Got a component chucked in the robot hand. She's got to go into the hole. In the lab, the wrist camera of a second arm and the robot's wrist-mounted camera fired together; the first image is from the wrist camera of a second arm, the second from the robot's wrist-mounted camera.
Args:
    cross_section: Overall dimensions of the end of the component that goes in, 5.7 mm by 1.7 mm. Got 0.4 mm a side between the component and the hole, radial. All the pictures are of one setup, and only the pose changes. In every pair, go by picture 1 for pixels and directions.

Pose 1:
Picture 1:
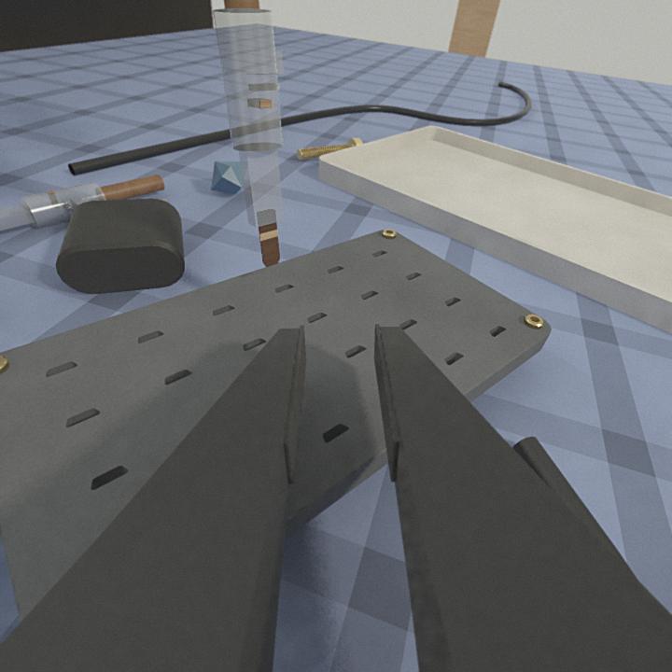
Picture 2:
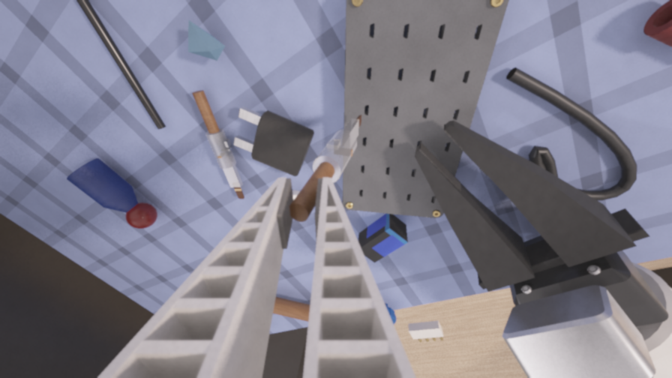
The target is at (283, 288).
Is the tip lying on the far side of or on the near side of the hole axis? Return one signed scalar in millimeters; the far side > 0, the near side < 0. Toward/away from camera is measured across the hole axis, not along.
+1.1
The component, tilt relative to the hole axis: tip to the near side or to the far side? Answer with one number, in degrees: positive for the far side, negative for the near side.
-8
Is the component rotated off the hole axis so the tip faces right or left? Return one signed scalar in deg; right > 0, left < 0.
+5
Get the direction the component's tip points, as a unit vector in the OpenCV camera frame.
[0.01, 0.83, 0.56]

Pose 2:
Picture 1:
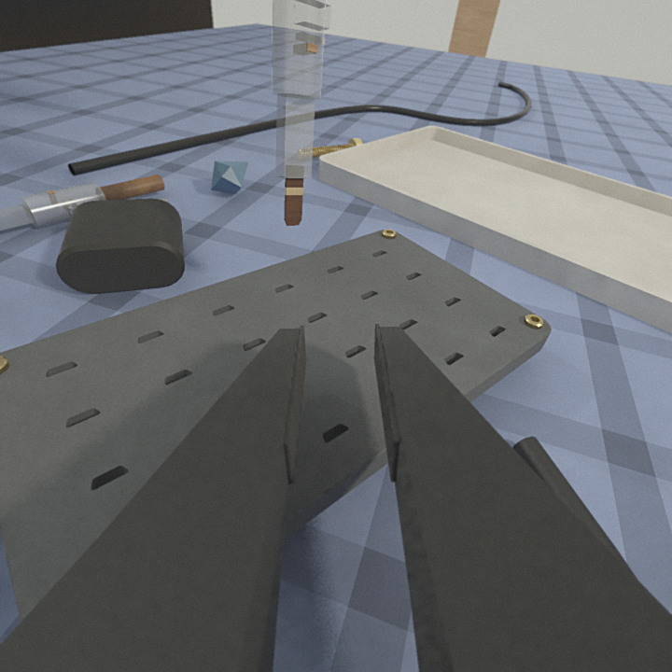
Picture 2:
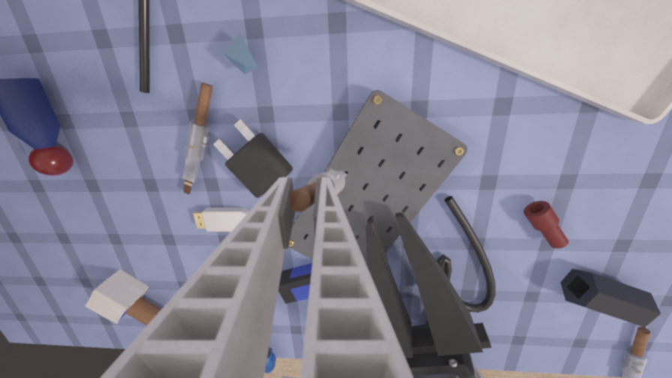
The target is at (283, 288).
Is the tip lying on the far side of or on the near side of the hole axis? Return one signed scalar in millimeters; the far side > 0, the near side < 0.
+4.6
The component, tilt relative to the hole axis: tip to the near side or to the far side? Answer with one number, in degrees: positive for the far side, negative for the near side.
-16
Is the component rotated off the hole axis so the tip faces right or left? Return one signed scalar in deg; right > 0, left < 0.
-1
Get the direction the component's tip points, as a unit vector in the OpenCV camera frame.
[-0.08, 0.90, 0.42]

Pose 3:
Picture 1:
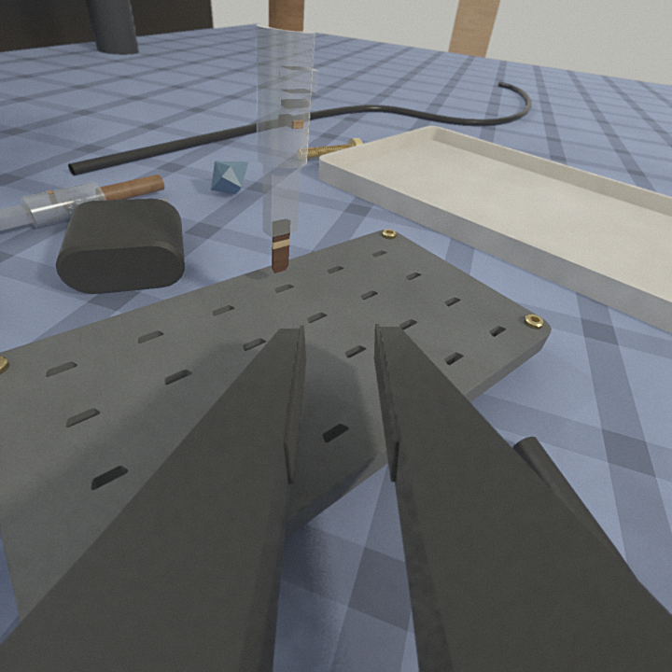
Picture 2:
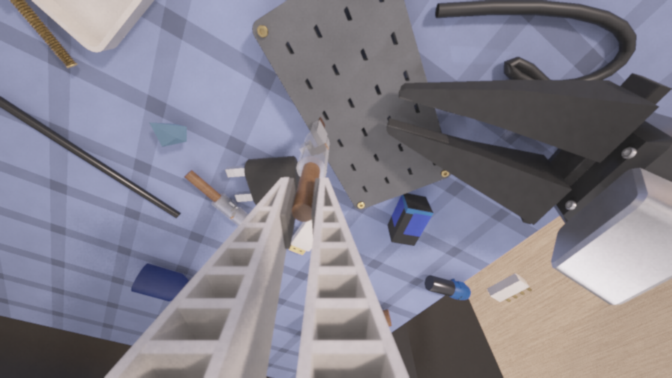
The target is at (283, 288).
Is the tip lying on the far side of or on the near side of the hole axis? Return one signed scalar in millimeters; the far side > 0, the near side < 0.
+1.8
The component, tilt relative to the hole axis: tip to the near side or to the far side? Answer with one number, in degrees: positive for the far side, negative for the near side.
-2
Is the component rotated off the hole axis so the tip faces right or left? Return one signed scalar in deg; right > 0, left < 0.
-2
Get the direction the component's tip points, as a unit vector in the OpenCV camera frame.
[-0.12, 0.77, 0.63]

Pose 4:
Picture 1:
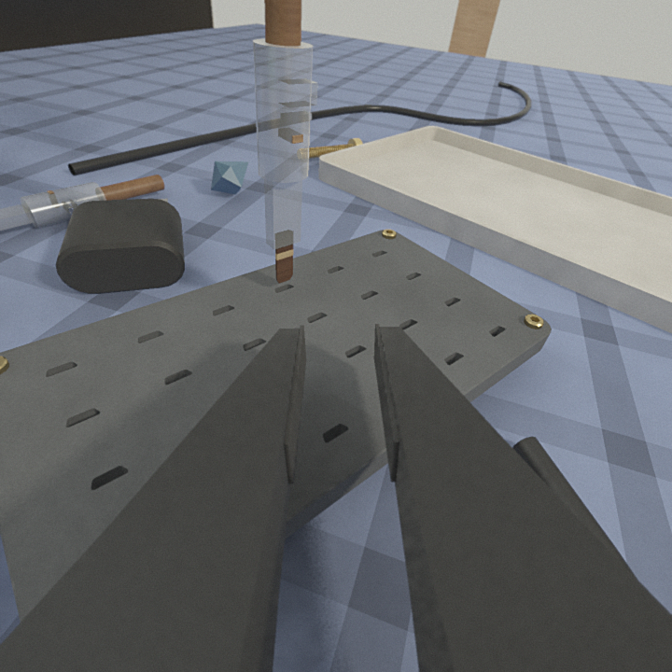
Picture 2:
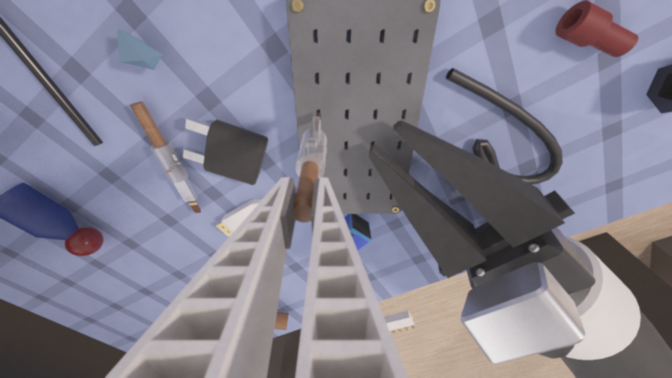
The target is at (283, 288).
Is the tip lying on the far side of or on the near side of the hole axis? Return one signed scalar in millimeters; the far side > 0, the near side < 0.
0.0
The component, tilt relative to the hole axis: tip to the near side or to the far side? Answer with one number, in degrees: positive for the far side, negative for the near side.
0
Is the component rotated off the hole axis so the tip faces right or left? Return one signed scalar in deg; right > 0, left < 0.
0
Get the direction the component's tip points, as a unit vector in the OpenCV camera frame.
[-0.09, 0.75, 0.65]

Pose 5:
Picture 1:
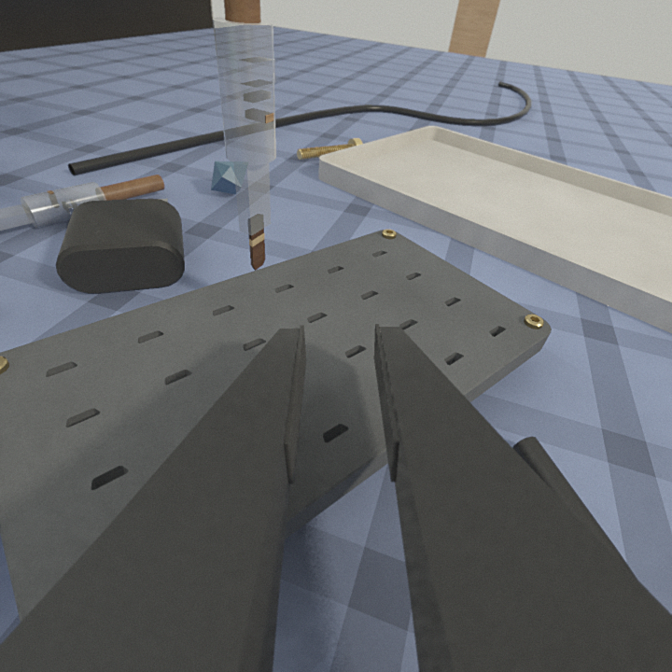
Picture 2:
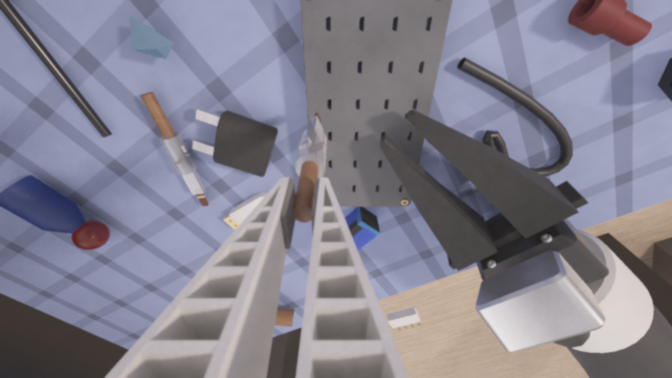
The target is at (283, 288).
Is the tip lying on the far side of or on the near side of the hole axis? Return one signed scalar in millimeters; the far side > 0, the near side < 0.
+3.1
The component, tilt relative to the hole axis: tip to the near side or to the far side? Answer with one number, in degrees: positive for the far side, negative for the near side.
0
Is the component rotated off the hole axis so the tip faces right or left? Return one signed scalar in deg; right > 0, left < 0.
+1
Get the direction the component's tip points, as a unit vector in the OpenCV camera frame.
[-0.08, 0.75, 0.66]
